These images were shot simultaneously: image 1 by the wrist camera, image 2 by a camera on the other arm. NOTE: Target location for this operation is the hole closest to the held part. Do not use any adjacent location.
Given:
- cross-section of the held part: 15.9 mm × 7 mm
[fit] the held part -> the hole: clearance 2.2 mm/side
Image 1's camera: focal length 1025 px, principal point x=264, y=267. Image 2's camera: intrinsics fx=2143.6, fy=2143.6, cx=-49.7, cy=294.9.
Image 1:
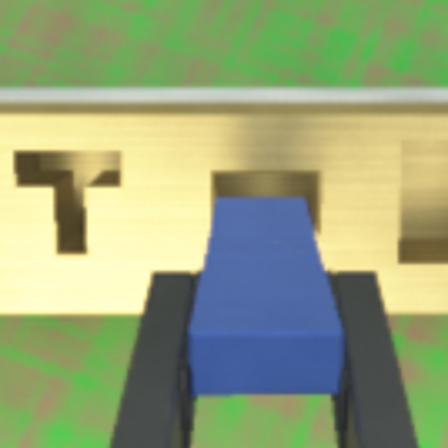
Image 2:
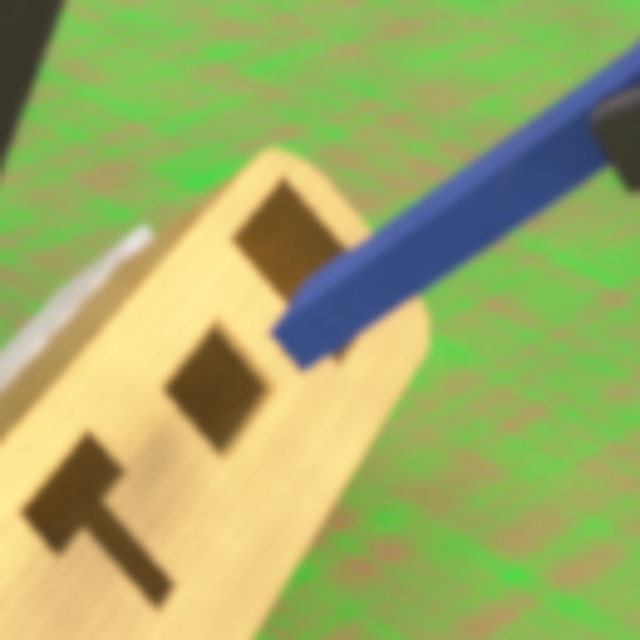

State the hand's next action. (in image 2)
It's lined up and straight, so slide it straight in.
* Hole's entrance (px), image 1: x=266, y=203
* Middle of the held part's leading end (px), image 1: x=260, y=216
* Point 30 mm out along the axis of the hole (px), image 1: x=267, y=234
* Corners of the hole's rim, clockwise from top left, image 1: x=214, y=174, x=317, y=174, x=316, y=231, x=215, y=231
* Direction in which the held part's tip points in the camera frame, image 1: [-0.01, -0.24, 0.97]
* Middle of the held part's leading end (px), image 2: x=302, y=327
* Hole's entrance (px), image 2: x=221, y=387
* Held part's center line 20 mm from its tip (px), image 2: x=416, y=248
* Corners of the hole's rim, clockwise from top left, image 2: x=219, y=323, x=272, y=384, x=222, y=454, x=166, y=390
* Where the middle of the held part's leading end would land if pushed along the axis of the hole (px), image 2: x=215, y=387
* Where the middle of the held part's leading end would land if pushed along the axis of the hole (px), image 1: x=260, y=200
